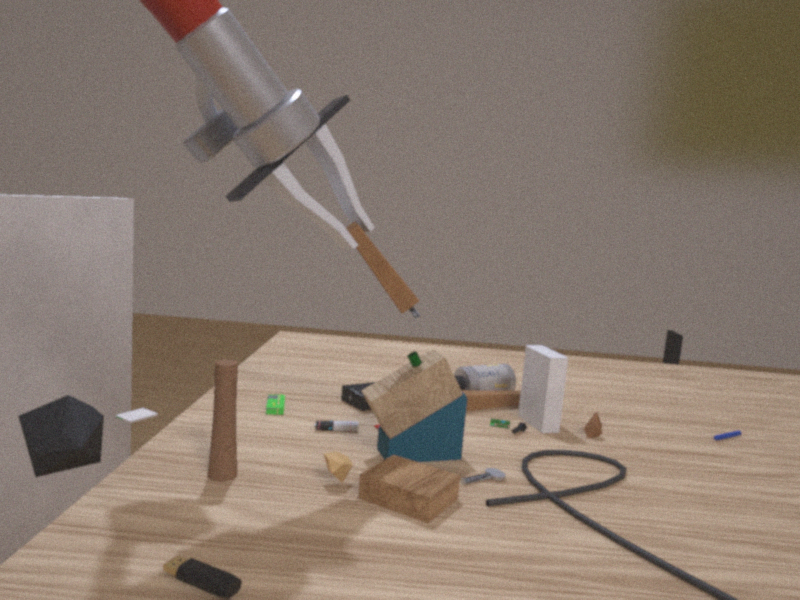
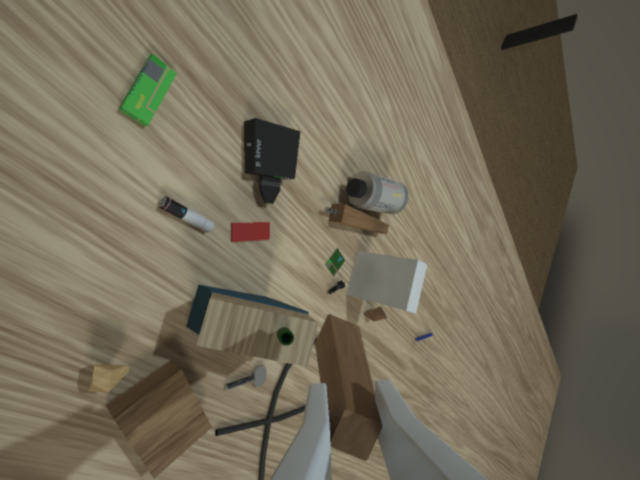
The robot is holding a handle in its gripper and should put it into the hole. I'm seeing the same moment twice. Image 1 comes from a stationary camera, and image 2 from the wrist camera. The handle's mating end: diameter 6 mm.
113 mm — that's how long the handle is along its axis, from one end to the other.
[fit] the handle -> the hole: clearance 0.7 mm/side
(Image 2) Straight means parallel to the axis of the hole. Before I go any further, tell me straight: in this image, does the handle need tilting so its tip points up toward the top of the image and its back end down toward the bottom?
No
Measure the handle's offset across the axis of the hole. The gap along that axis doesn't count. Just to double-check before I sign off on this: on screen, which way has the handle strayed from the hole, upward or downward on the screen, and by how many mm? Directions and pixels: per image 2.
Upward, 10.8 mm
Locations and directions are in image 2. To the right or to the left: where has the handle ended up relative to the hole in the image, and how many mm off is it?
To the right, 27.9 mm
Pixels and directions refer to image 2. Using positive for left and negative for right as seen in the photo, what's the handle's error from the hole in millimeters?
-27.9 mm
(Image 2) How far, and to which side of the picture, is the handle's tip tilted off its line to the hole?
14.0° to the right
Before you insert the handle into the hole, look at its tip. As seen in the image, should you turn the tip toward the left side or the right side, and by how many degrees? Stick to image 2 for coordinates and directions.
The left side, 14.0 degrees
